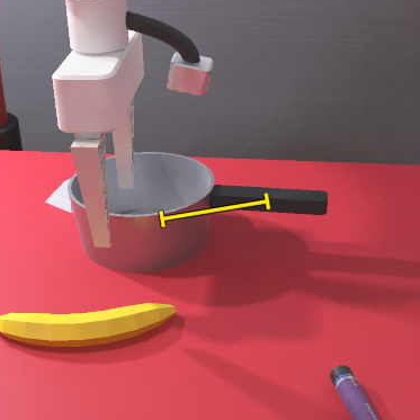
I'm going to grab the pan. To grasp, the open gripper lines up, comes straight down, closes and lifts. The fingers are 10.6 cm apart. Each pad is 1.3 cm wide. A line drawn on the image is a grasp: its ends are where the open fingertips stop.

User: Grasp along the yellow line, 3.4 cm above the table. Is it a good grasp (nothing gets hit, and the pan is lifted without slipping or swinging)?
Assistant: No
